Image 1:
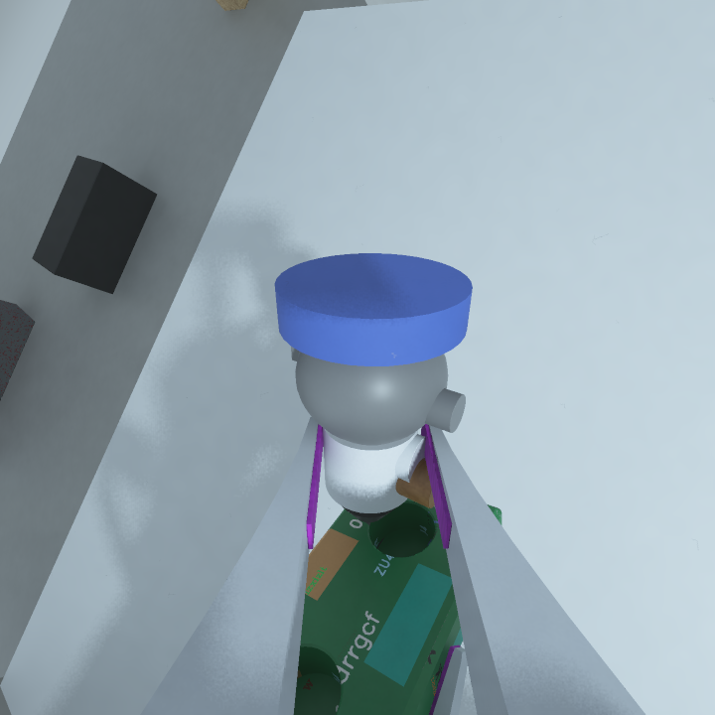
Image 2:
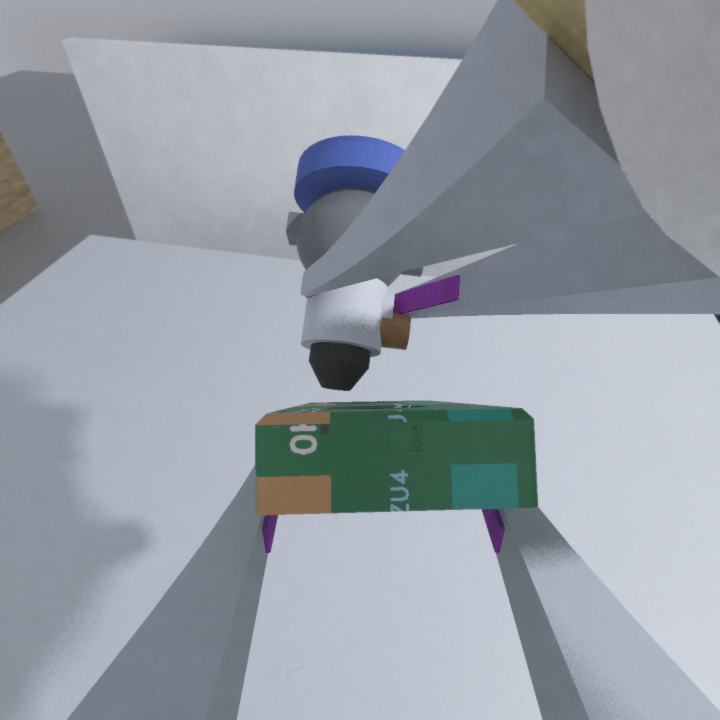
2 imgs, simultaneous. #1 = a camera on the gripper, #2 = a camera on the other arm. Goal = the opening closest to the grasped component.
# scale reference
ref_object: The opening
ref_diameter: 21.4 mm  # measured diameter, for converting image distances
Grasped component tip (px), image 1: [368, 510]
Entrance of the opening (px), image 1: [401, 527]
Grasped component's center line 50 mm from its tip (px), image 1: [371, 380]
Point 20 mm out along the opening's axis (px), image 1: [393, 481]
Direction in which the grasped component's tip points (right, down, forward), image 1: [0.00, 0.88, 0.48]
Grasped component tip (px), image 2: [335, 388]
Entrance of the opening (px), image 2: [366, 402]
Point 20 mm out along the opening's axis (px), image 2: [365, 344]
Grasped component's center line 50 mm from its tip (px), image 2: [352, 250]
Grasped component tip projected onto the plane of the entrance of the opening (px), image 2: [336, 403]
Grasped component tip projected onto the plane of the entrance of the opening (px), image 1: [371, 520]
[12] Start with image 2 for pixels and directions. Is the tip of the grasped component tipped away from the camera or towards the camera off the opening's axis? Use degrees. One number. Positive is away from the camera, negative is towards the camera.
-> -5
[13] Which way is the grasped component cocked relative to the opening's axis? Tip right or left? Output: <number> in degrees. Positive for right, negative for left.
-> -8
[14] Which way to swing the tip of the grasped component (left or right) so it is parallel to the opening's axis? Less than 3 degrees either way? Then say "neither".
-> Right
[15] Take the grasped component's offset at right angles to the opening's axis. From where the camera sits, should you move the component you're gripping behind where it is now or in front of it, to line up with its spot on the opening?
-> Behind
